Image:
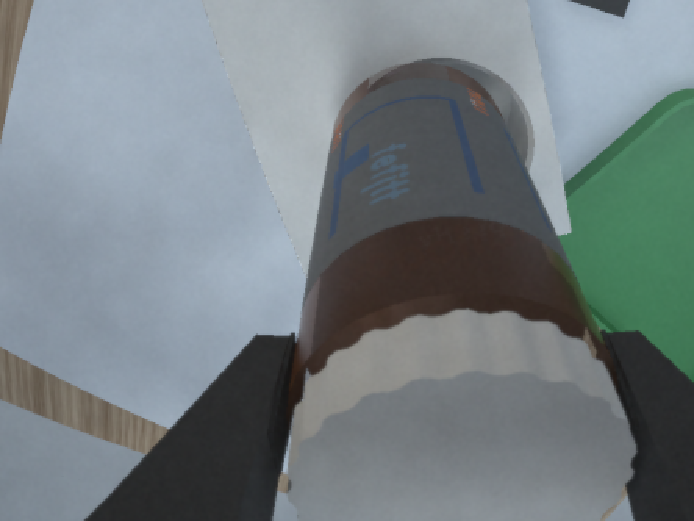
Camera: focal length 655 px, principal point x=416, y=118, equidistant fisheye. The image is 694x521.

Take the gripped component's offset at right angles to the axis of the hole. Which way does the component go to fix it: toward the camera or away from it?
Away from the camera, 4.3 mm.
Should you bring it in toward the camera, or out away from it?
Out away from it
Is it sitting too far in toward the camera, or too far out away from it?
Too far in toward the camera
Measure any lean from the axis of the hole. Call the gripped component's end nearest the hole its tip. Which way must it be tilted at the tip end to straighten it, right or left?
right
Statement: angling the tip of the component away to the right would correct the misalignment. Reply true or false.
true
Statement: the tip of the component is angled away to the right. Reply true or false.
false
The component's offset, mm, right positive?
-6.2 mm
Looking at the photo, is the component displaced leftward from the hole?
Yes
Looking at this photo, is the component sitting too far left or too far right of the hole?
It's sitting too far left.
